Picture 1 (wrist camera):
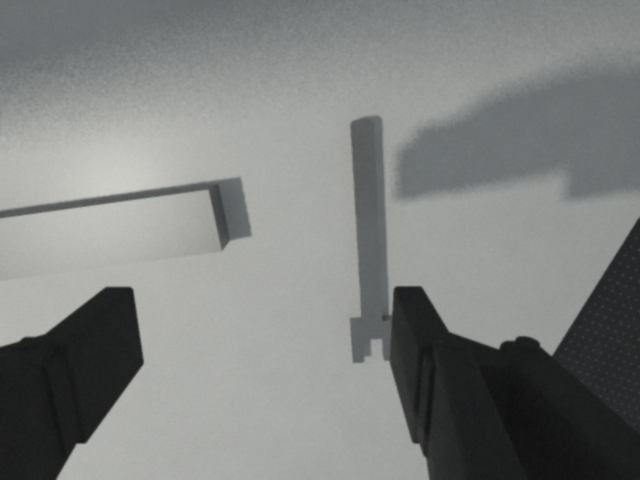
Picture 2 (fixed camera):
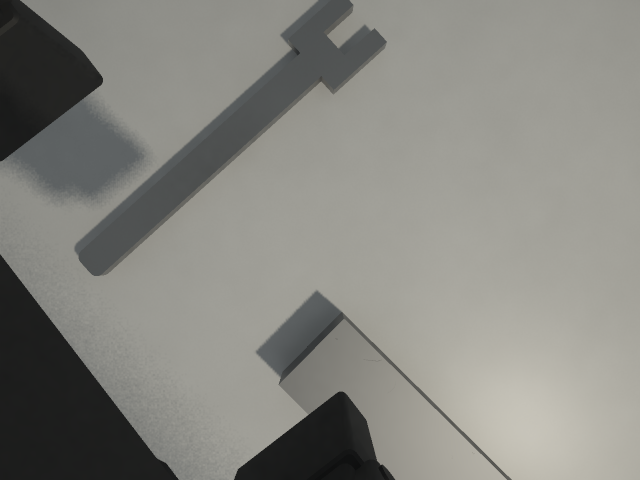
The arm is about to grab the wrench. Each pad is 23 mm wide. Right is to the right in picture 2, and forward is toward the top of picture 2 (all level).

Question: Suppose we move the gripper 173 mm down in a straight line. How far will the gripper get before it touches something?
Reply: About 118 mm
